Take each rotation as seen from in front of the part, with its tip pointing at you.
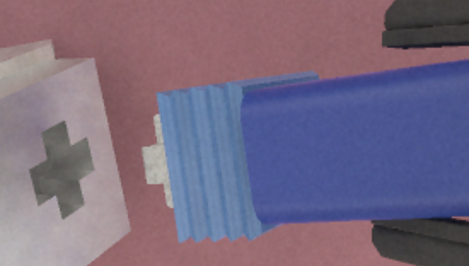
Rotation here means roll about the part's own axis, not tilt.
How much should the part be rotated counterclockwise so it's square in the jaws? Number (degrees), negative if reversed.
7
